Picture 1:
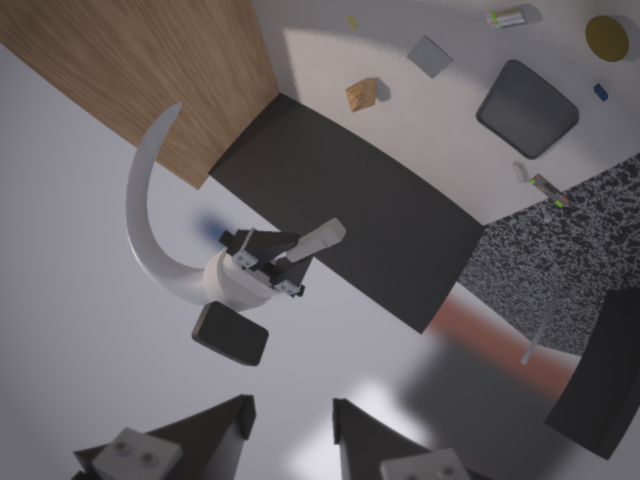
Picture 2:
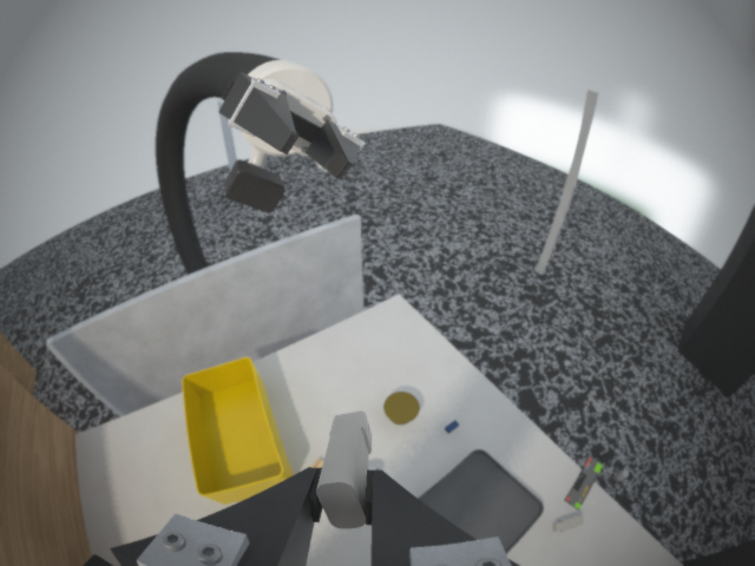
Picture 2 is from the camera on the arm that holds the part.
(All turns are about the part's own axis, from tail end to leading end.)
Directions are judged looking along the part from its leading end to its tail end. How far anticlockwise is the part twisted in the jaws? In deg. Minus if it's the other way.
-13
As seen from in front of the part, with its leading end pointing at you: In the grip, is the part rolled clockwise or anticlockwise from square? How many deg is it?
13° clockwise
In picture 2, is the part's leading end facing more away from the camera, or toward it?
away
